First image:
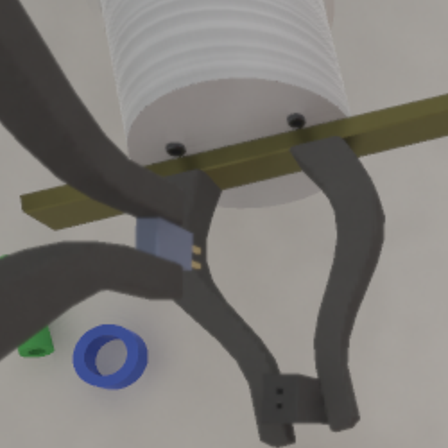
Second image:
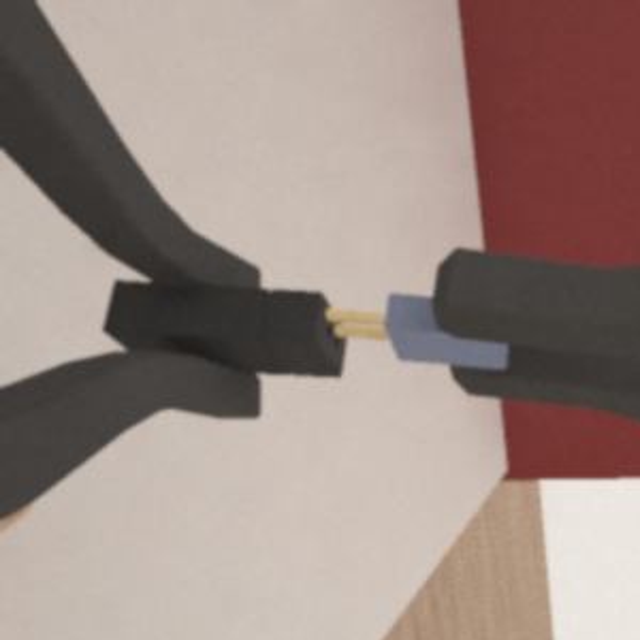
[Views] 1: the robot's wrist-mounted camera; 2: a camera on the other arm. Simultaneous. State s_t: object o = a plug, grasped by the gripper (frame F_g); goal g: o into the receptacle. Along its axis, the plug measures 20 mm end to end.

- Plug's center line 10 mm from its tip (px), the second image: (421, 330)
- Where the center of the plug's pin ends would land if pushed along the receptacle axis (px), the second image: (223, 316)
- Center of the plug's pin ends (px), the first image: (198, 258)
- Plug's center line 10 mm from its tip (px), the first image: (174, 248)
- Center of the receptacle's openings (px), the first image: (279, 398)
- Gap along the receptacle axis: 12.0 mm
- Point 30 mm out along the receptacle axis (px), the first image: (221, 391)
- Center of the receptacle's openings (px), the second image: (333, 336)

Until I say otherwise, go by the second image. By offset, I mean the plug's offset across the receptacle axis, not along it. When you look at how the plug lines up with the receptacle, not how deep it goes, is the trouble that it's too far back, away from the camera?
No

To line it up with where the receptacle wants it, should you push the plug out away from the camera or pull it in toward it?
Push out
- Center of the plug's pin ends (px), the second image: (332, 322)
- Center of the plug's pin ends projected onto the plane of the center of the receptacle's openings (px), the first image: (223, 272)
